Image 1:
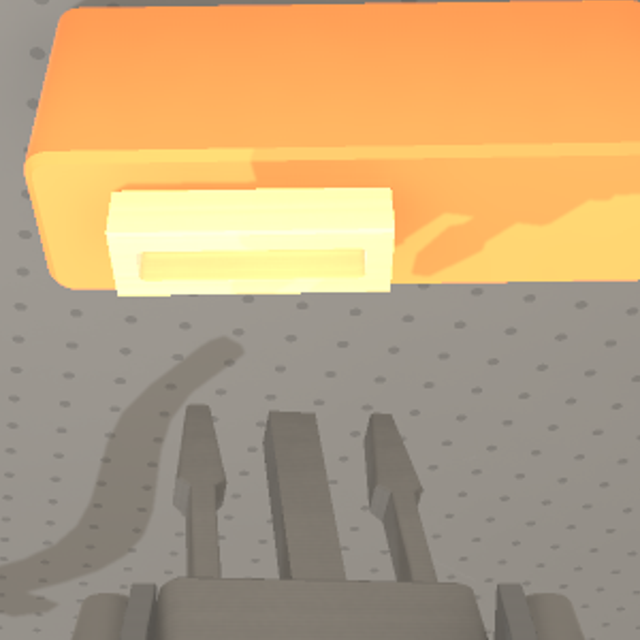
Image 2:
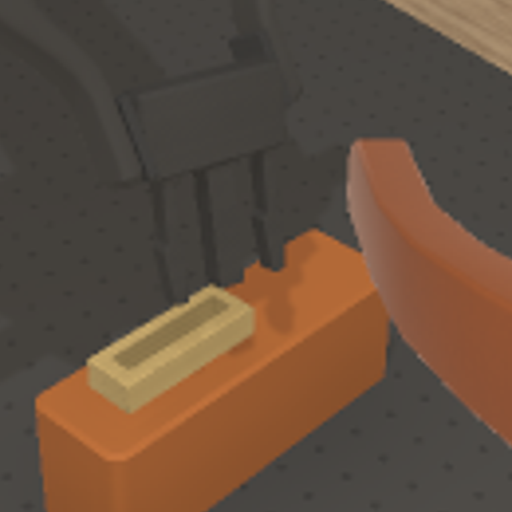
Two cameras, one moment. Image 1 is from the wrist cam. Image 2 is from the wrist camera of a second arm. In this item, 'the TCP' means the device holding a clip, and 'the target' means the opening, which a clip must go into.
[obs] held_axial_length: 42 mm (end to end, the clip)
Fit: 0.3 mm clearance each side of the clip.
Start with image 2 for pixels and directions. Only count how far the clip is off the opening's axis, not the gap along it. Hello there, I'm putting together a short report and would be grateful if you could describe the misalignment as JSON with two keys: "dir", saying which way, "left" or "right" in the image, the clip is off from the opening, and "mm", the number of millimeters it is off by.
{"dir": "right", "mm": 10.8}

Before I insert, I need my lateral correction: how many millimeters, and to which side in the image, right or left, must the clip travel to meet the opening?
10.8 mm, left

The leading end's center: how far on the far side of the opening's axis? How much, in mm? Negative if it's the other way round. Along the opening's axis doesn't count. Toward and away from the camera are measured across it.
-5.2

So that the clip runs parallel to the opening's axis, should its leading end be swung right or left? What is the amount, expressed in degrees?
Left, 6 degrees

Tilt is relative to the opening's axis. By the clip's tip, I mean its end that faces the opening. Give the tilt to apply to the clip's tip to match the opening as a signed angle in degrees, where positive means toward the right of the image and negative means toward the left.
-6°

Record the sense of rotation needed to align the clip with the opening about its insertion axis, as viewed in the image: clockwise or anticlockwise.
anticlockwise

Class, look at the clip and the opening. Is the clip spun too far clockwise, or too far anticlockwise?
clockwise

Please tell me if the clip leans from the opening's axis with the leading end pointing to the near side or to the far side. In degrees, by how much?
Near side, 15 degrees

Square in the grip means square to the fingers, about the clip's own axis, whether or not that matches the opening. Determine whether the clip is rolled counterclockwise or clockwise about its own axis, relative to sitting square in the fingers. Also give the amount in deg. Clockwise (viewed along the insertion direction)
Clockwise, 10 degrees
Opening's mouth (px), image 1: [252, 265]
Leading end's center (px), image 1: [288, 425]
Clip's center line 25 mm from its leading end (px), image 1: [315, 598]
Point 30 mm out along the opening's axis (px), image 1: [247, 485]
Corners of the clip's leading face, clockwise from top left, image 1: [186, 403], [393, 413], [384, 445], [181, 436]
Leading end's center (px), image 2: [225, 283]
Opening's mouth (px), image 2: [172, 331]
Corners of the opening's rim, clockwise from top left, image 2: [110, 357], [212, 294], [231, 306], [129, 370]
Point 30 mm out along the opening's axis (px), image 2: [169, 210]
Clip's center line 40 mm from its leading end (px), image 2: [202, 86]
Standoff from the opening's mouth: 15.9 mm
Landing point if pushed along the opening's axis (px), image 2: [226, 346]
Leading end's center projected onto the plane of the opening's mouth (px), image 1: [287, 319]

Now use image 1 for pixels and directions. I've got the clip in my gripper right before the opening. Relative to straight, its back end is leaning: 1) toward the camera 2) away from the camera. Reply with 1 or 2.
1
